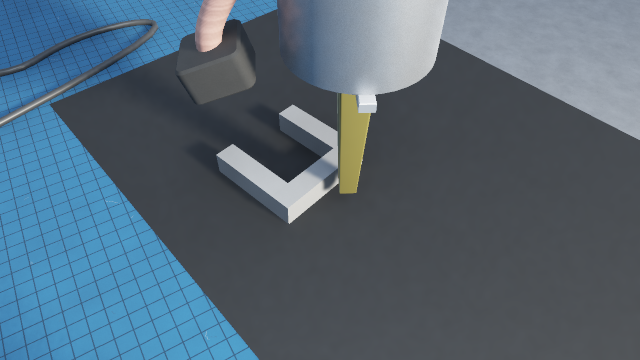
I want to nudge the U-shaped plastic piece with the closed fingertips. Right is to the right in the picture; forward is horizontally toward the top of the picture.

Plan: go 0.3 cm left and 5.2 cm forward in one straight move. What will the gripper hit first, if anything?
The U-shaped plastic piece
